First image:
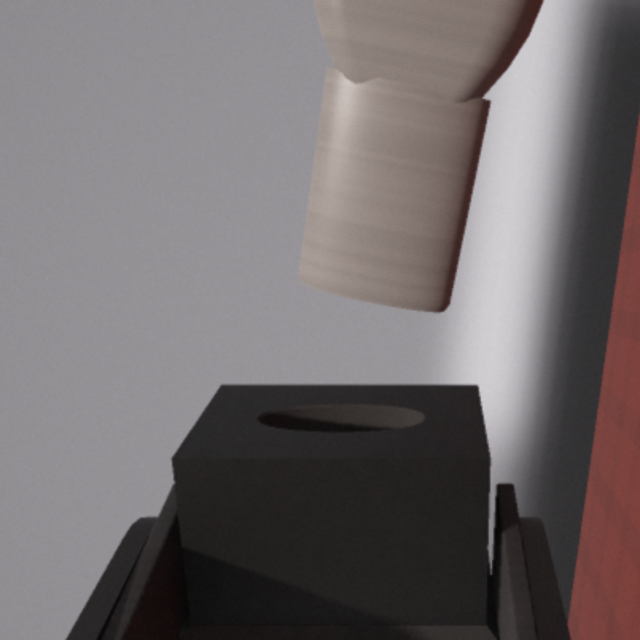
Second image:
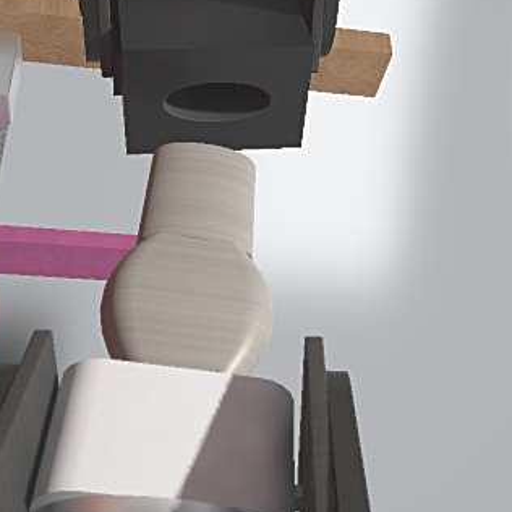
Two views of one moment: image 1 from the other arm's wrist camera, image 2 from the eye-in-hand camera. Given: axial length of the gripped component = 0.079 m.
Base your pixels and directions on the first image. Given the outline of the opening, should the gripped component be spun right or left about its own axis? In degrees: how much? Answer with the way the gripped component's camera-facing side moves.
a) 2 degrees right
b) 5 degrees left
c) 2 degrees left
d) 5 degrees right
d
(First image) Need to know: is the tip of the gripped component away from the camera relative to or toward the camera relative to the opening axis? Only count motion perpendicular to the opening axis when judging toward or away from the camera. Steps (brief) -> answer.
The first image: tip at [372, 296], opening at [341, 417]
The second image: tip at [205, 158], opening at [217, 102]
Let g be the gap along the axis, d the offset away from the first image's camera, and s the offset to the right in the first image
s ≈ 3.8 mm
In the first image it looks 12.7 mm out along the axis: 0.92 g + 0.38 d - 0.01 s = 12.7
In the second image it looks 8.1 mm out along the axis: 0.56 g + 0.82 d - 0.11 s = 8.1
Solving: g = 13.3 mm, d = 1.3 mm
Final answer: away
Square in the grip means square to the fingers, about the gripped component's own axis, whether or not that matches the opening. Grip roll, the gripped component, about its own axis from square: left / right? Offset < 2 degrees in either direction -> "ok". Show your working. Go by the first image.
Across its tip, its midline runs from [303, 282] to [442, 310]
Square in the fingers, that would run from [302, 284] to [442, 308]
So it's rolled about 9° left
Final answer: left
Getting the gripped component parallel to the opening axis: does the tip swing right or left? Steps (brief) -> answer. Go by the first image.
Tip at [372, 296]
20 mm back along its center line: [406, 100]
If it were straight, that would be at [368, 96]
The difference has a component of 37.8 px right
At about 10.24 px/mm, that's 37.8 / 10.24 = 3.7 mm
Its tail end leans asin(3.7 / 20) = 11° that way, so its tip points left
Final answer: right
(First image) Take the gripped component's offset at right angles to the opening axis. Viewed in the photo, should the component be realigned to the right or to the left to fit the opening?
Left
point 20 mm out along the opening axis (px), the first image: [334, 235]
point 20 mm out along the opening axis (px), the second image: [234, 175]
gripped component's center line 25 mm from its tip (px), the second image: [192, 269]
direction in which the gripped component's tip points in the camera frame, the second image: [0.02, -0.68, 0.74]
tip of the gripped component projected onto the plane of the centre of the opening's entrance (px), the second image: [196, 110]
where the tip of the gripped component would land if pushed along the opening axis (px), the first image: [375, 411]
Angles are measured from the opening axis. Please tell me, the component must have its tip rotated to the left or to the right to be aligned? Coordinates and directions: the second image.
To the left.
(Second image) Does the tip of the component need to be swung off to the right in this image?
No.
